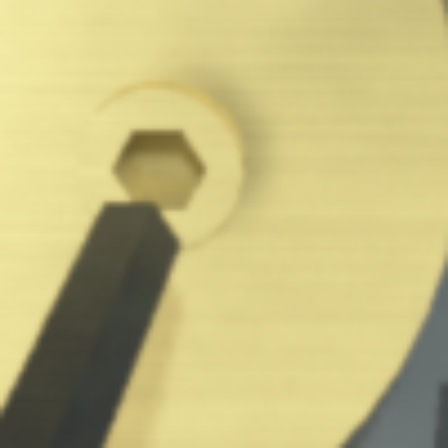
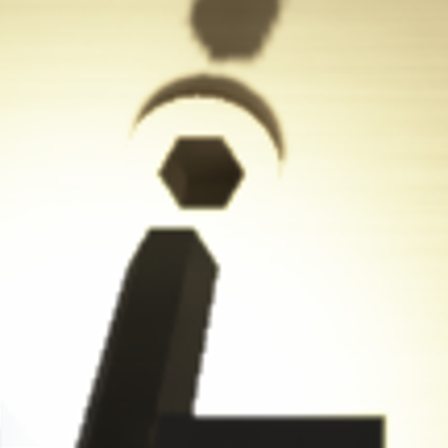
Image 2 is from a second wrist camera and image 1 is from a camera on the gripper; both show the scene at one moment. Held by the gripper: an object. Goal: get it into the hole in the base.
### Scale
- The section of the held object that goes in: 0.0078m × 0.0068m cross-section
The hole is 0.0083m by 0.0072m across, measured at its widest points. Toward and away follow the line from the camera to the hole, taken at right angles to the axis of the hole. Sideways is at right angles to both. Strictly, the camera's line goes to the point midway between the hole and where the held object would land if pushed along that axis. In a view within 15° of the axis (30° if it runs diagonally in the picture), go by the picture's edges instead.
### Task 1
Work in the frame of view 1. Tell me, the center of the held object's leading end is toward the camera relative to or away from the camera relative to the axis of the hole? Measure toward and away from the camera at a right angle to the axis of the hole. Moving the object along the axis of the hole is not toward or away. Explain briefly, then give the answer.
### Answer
View 1: tip at (132, 241), hole at (159, 170)
View 2: tip at (173, 264), hole at (201, 173)
Let g be the gap along the axis, d the offset away from view 1's camera, and s the offset to the right in view 1
s ≈ 0.5 mm
In view 1 it looks 5.9 mm out along the axis: 0.32 g + 0.95 d = 5.9
In view 2 it looks 7.7 mm out along the axis: 0.32 g - 0.92 d - 0.21 s = 7.7
Solving: g = 21.5 mm, d = -1.0 mm
Answer: Toward
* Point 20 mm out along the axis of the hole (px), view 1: (125, 244)
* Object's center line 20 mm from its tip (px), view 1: (92, 334)
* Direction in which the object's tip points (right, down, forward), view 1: [0.03, -0.40, 0.91]
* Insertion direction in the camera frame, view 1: [0.03, -0.39, 0.92]
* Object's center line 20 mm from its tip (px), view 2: (152, 356)
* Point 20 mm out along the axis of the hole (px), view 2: (184, 251)
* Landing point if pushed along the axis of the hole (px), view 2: (192, 180)
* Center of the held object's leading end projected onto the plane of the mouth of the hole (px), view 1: (168, 162)
